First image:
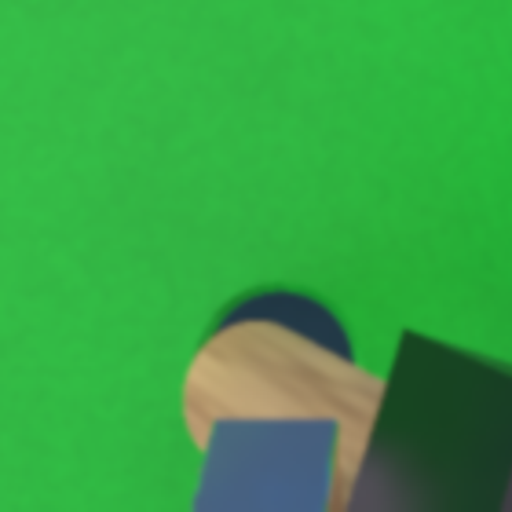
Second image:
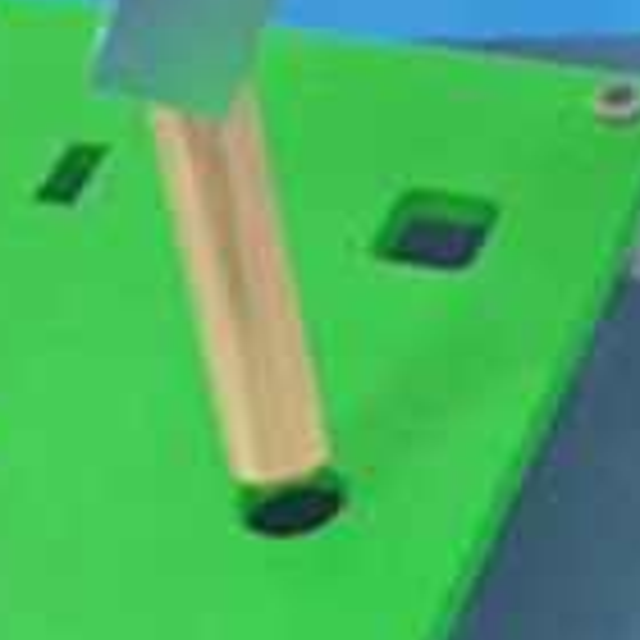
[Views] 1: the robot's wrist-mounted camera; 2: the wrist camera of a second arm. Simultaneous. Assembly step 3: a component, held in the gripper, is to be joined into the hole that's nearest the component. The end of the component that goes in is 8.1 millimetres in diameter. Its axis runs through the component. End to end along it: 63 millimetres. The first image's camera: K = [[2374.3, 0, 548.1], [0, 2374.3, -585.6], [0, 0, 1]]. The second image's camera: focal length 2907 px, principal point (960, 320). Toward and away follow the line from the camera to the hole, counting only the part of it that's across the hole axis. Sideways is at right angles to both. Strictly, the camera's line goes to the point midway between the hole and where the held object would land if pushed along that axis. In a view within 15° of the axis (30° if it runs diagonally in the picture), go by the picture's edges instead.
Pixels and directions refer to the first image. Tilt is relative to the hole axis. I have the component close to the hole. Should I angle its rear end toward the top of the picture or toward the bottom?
Bottom

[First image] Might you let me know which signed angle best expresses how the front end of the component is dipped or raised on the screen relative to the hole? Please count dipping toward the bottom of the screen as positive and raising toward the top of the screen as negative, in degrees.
+3°

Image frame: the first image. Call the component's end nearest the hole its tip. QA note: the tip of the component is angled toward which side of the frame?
Left

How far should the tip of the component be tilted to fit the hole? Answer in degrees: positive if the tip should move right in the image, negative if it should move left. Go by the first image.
+20°
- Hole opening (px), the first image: (278, 372)
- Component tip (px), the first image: (251, 394)
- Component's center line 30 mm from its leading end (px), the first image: (398, 493)
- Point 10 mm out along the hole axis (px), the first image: (258, 409)
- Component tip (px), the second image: (279, 458)
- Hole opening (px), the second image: (291, 494)
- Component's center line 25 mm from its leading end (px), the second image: (219, 189)
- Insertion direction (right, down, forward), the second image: [0.02, 0.71, 0.70]
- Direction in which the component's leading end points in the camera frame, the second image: [0.10, 0.90, 0.41]
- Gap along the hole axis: 5.5 mm
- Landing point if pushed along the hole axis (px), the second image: (291, 502)
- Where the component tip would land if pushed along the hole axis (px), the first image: (262, 374)
